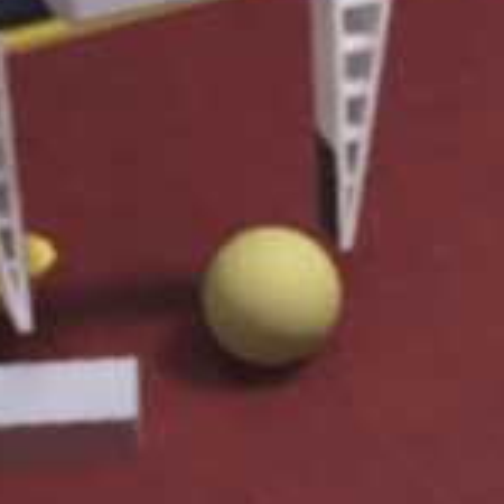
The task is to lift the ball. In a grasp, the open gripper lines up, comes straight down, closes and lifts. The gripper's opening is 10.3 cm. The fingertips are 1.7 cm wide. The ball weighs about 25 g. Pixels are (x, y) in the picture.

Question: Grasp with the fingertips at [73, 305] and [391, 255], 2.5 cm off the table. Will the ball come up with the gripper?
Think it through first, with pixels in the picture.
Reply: Way in: clear.
The fingers overlap it by 1.8 cm from their tips.
Width at the pads: 4.1 cm
Once gripped, the pads press on it about 10° from head-on.
Weight: about 25 g
Center of mass: [271, 296], 0.6 cm horizontally from the middle of where it's gripped
The pads can hold that.
Answer: Yes.
